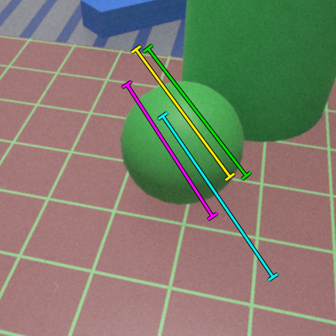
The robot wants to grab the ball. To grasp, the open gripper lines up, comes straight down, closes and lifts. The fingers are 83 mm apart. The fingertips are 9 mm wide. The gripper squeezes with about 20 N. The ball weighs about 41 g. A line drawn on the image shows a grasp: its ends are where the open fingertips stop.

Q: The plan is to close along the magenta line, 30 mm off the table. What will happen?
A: It's held firmly, and lifts cleanly.
